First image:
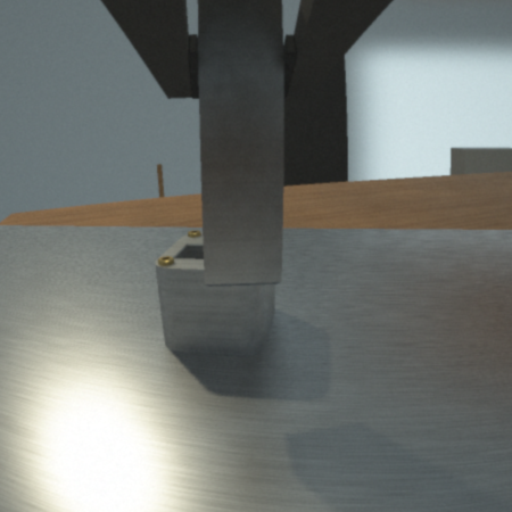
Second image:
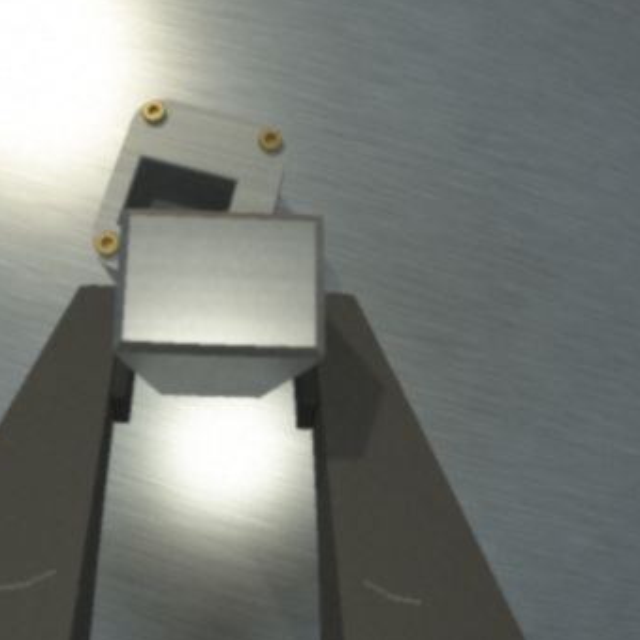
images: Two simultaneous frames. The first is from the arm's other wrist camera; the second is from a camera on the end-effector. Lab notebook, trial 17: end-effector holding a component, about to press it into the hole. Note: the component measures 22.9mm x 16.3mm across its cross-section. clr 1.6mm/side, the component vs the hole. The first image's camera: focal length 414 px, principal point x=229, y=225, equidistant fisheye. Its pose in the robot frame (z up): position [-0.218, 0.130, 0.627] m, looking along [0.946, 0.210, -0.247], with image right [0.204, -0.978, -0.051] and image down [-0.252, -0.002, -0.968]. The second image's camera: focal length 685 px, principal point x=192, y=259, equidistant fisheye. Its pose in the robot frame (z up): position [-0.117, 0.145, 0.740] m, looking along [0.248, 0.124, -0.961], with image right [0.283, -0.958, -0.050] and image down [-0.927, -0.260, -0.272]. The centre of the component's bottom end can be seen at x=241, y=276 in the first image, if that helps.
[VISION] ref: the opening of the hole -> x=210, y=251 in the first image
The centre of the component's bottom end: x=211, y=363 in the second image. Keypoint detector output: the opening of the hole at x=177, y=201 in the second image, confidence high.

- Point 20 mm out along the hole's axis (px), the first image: x=207, y=203
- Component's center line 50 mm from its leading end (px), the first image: x=240, y=114
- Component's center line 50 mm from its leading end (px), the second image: x=215, y=332
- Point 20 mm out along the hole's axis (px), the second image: x=171, y=171
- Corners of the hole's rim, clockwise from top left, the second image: x=141, y=156, x=236, y=180, x=216, y=249, x=118, y=223
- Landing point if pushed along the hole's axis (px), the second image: x=211, y=365
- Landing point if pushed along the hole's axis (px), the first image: x=242, y=289
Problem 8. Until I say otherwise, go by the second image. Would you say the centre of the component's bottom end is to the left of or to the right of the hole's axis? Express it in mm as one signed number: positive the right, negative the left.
8.5
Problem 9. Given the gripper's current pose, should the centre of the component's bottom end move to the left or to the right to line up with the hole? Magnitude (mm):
Left, 8.5 mm
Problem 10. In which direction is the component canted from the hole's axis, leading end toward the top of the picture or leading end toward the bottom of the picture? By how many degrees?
Up, 1°
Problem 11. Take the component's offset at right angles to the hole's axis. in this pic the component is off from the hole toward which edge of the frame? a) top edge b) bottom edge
b
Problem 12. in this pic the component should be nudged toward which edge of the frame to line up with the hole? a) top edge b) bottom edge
a
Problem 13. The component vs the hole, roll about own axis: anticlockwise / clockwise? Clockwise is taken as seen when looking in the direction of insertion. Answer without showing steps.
Anticlockwise
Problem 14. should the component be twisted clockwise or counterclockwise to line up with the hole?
clockwise
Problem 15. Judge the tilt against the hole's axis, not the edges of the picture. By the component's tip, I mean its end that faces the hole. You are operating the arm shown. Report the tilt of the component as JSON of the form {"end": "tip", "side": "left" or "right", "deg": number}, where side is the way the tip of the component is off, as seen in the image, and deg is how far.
{"end": "tip", "side": "left", "deg": 2}
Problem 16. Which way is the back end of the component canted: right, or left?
It's canted right.
